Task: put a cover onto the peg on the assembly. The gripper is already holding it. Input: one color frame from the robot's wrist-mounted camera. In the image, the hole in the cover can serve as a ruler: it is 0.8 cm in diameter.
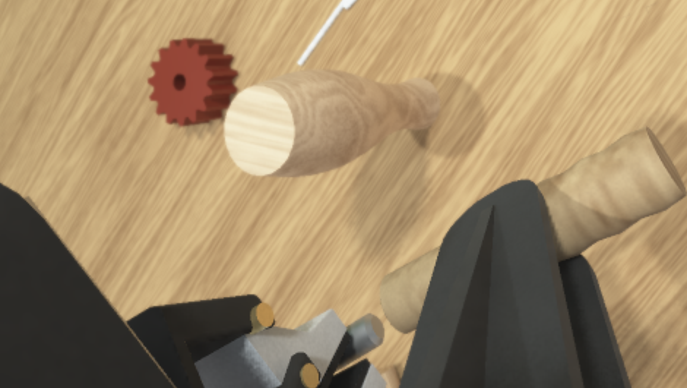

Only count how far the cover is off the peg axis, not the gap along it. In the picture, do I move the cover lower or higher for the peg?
Move it lower in the picture.
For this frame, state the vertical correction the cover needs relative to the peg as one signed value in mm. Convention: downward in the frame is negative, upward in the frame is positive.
-2.1 mm
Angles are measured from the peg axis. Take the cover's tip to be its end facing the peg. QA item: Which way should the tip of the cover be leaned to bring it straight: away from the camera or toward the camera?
The tip should be leaned 7° toward the camera.
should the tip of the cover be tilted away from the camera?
no
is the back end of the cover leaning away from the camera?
no
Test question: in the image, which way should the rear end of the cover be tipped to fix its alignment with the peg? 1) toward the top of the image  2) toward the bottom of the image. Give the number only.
1
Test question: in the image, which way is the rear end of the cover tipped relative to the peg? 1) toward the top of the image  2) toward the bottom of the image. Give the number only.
2
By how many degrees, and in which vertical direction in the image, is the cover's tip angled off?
3° up
